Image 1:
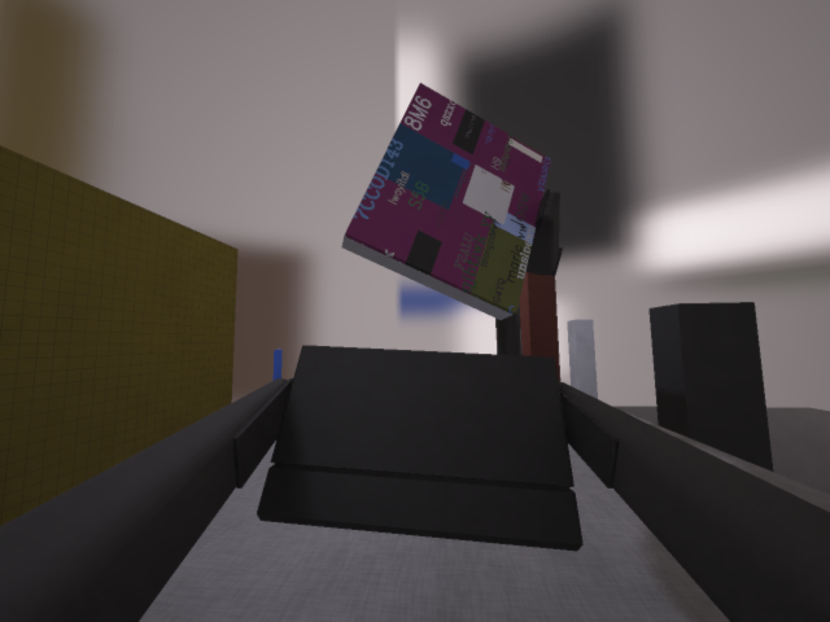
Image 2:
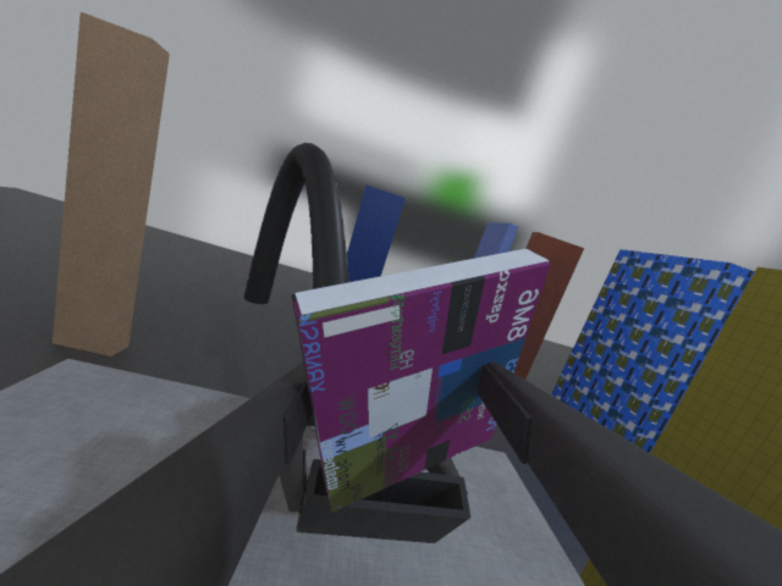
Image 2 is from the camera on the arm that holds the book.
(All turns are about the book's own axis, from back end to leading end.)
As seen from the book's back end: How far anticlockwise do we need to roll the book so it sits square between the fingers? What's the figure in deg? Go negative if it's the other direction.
-23
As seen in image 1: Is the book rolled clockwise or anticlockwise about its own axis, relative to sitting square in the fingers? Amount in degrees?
Clockwise, 23 degrees
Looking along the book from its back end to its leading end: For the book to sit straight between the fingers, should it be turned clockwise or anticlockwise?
Clockwise
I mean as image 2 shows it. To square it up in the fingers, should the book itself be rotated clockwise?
Yes
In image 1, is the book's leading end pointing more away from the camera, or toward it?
Toward
